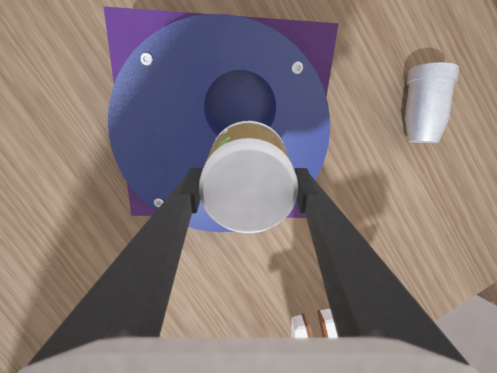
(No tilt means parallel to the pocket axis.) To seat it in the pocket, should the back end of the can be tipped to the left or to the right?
right
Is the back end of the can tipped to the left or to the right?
left
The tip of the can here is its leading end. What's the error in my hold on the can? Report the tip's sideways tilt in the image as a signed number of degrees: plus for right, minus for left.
4°
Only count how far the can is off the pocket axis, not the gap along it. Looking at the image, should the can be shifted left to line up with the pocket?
Yes
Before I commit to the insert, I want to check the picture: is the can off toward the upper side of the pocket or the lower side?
It's off toward the lower side in the picture.
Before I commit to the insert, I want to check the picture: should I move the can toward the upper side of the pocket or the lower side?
Move it toward the upper side in the picture.
